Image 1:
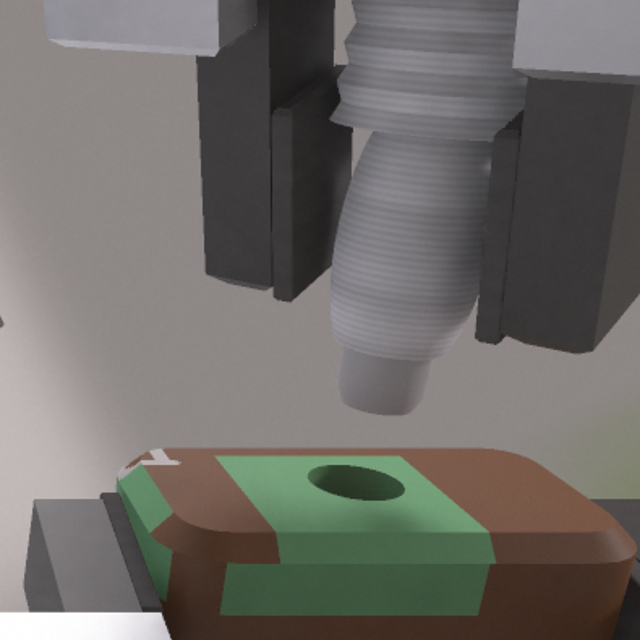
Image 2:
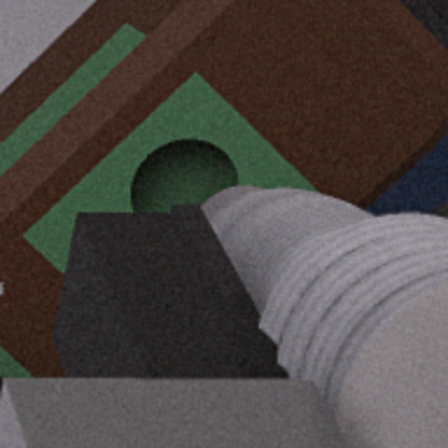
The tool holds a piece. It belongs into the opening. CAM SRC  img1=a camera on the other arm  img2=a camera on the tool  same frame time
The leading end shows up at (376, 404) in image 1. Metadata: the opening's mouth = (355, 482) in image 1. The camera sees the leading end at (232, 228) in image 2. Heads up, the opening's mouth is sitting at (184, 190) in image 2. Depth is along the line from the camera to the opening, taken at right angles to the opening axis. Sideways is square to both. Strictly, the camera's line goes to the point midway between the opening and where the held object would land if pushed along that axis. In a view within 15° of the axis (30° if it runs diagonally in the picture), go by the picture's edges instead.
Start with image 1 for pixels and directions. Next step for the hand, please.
Shift the piece 0.5 mm left and 0.7 mm farther from the camera. Then push it straight in.
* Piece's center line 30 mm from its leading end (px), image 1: (452, 64)
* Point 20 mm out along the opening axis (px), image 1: (393, 276)
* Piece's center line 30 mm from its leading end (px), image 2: (434, 377)
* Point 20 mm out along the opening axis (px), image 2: (285, 275)
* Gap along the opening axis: 8.2 mm
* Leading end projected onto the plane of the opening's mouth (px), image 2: (193, 195)
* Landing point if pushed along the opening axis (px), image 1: (361, 485)

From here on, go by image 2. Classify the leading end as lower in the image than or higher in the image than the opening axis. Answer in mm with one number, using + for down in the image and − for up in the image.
0.4
